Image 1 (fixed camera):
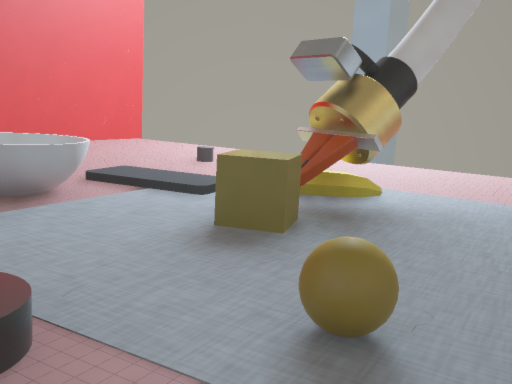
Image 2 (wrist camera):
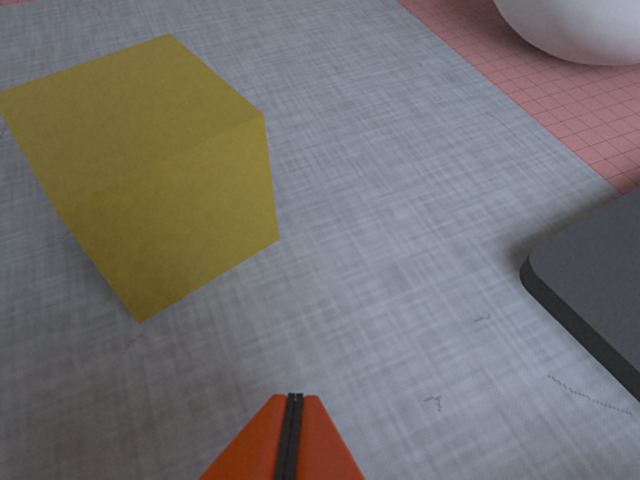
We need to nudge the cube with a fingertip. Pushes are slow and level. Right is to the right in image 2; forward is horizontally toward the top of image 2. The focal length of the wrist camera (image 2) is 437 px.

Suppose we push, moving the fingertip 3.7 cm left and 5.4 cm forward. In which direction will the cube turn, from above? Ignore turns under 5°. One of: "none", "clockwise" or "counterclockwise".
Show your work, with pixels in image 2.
The push goes from (295, 413) to (182, 230).
In image 2, it goes mostly up.
The center of mass is at (154, 177). Projected to the push's height, it's at (162, 195).
The push's line passes through the center of mass.
Pushing up, through the center of mass, slides it with almost no turn.
Answer: none

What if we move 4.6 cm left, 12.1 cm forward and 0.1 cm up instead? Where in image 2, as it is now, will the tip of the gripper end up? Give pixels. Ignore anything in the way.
(189, 97)

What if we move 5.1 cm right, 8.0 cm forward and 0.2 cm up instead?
(453, 168)

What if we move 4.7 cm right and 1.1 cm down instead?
(486, 425)
